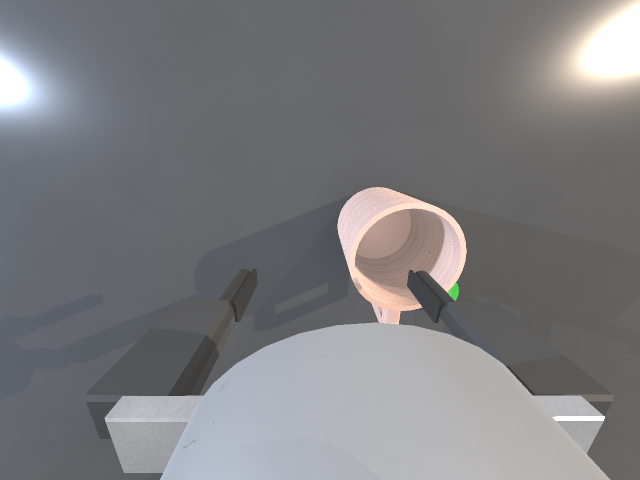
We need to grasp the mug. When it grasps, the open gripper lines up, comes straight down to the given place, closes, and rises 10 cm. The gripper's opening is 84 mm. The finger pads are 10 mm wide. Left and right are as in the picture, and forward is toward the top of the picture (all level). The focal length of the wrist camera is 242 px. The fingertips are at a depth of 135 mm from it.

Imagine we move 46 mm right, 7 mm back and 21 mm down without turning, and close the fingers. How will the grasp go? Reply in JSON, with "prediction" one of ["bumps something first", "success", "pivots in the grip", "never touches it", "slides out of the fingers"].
{"prediction": "success"}
